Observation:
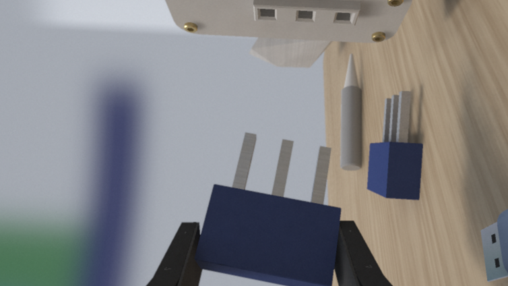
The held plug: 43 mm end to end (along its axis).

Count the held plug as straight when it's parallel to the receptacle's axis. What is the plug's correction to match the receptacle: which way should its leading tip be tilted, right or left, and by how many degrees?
Left, 7 degrees

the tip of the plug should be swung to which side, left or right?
left

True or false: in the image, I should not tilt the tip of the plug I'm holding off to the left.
False

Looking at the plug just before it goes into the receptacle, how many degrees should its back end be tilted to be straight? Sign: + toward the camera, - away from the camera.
-12°

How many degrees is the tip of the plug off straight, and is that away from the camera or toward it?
12°, away from the camera

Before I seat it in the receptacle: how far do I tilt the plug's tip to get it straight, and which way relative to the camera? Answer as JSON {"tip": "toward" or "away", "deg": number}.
{"tip": "toward", "deg": 12}

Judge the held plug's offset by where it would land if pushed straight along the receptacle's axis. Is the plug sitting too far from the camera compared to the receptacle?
Yes

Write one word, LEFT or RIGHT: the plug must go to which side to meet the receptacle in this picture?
RIGHT

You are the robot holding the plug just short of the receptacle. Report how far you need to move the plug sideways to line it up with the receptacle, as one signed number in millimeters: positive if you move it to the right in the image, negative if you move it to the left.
+4 mm
